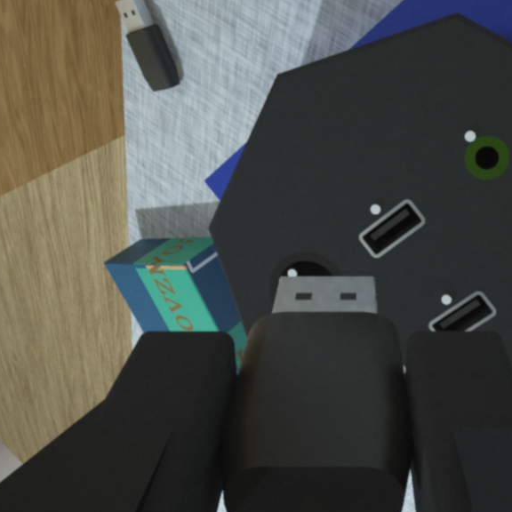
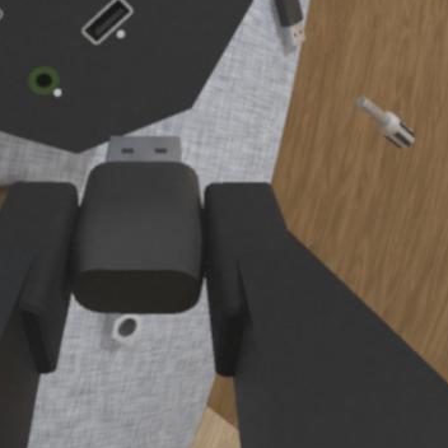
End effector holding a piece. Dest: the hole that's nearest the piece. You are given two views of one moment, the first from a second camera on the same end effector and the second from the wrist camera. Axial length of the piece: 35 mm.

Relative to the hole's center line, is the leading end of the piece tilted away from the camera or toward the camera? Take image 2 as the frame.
Away
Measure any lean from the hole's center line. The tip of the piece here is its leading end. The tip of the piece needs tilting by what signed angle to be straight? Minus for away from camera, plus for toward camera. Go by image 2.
+12°
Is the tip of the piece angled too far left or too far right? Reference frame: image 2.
Too far right
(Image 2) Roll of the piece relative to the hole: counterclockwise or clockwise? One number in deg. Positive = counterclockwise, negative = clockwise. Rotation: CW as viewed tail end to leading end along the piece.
-41
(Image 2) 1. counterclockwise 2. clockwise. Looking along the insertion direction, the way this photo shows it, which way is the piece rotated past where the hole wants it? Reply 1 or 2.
2
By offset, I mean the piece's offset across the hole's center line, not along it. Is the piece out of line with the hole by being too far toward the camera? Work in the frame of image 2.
No
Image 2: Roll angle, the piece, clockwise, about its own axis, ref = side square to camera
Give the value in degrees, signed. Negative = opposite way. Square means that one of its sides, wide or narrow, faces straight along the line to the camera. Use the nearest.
-4
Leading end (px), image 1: (327, 291)
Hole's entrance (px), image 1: (391, 229)
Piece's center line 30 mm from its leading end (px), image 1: (316, 454)
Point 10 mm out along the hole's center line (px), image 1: (382, 241)
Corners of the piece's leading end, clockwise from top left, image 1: (280, 275), (374, 275), (374, 306), (281, 306)
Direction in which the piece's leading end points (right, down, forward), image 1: [0.00, -0.41, 0.91]
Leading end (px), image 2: (145, 147)
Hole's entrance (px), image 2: (107, 20)
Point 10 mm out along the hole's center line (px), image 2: (112, 33)
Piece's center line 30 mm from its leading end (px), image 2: (137, 262)
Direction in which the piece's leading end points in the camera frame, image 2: [0.00, -0.41, 0.91]
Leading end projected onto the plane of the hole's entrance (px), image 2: (104, 36)
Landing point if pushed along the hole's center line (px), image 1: (396, 208)
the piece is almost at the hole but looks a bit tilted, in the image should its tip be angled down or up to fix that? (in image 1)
its tip should be angled down.
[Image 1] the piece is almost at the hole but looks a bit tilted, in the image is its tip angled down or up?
its tip is angled up.
